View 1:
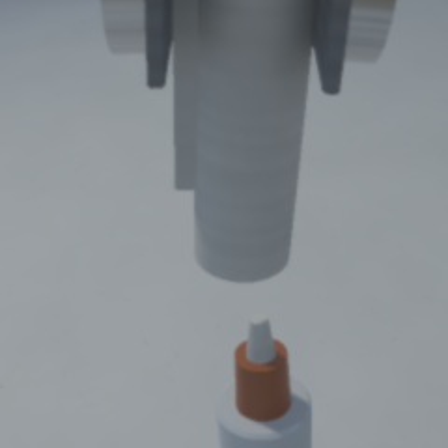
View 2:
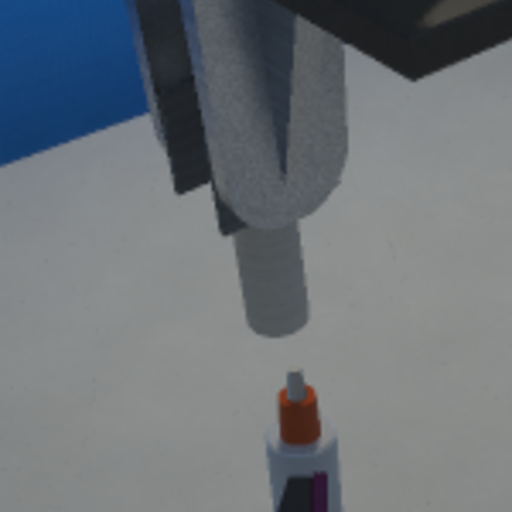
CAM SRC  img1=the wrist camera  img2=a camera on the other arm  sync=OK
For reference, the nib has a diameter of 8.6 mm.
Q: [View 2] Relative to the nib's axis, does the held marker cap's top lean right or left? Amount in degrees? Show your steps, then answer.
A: Lower end at (278, 317)
20 mm back along its center line: (266, 234)
If it were straight, that would be at (269, 226)
The difference has a component of 3.6 px left
At about 5.47 px/mm, that's 3.6 / 5.47 = 0.7 mm
Its top leans asin(0.7 / 20) = 2° that way, so its lower end points right
=> Left, 2 degrees
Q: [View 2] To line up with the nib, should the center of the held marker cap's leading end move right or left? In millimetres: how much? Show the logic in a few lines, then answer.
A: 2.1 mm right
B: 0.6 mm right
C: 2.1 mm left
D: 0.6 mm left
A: Lower end at (278, 317), nib at (294, 369)
Gap along the axis ≈ 12.0 mm
Pushed straight on, it lands at (283, 368)
Its miss has a component of 10.8 px left
Scale that way ≈ 5.07 px/mm
Offset = 10.8 / 5.07 = 2.1 mm
=> A
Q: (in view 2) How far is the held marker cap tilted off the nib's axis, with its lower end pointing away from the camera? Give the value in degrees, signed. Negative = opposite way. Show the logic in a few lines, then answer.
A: If it were straight, the held marker cap would be seen about 57° from end-on
It's seen about 49° from end-on
Its top leans 57 - 49 = 8° towards the camera, so its lower end points away from the camera
=> 8
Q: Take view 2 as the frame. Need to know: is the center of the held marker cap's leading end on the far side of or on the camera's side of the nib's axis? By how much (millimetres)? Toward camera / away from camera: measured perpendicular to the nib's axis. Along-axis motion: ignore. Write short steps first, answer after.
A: View 2: lower end at (278, 317), nib at (294, 369)
View 1: lower end at (241, 253), nib at (258, 318)
Let g be the gap along the axis, d the offset away from view 2's camera, and s the offset to the right in view 2
s ≈ -2.1 mm
In view 2 it looks 10.1 mm out along the axis: 0.82 g + 0.58 d = 10.1
In view 1 it looks -1.7 mm across the axis (right is positive): -0.86 d + 0.5 s = -1.7
Solving: g = 11.8 mm, d = 0.8 mm
=> Far side, 0.8 mm
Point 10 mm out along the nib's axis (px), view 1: (255, 259)
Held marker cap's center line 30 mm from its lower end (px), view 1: (253, 38)
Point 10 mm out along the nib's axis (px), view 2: (290, 326)
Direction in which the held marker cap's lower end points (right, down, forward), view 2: [0.09, 0.83, 0.56]
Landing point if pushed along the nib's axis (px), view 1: (247, 325)
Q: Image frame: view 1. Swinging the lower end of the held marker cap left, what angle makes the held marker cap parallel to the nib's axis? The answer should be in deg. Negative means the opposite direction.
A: -6
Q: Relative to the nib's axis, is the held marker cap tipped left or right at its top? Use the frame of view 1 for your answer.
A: Right
